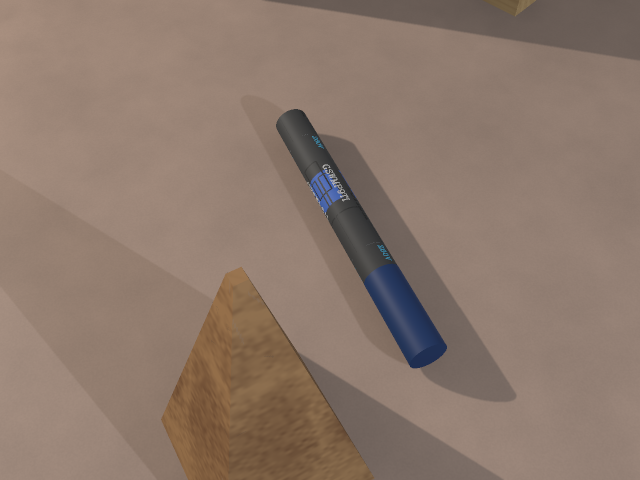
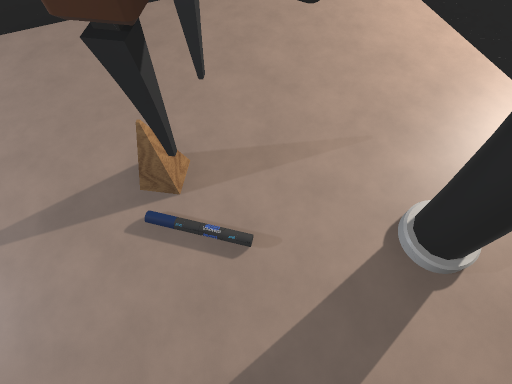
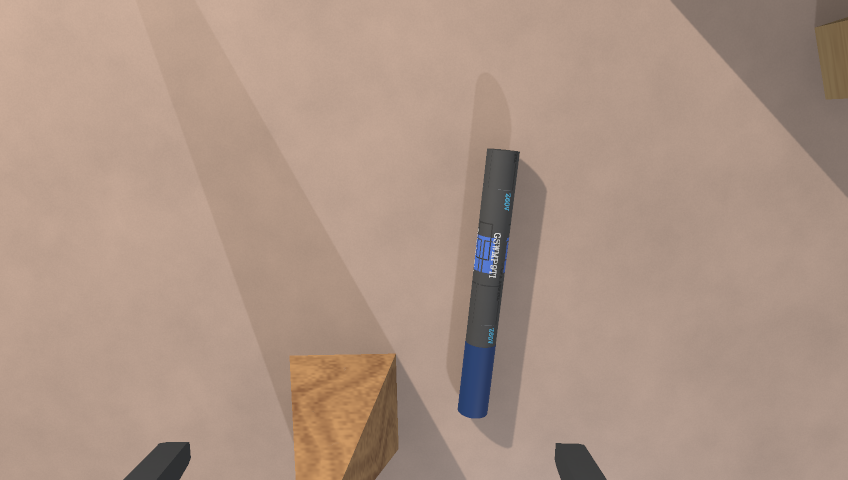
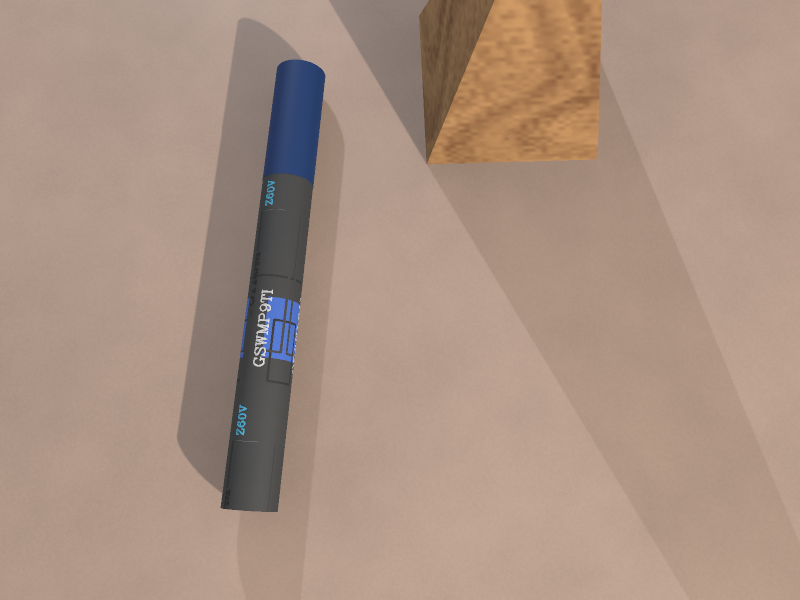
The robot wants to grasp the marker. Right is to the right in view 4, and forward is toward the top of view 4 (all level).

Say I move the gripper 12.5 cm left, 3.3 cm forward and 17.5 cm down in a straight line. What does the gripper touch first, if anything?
The table
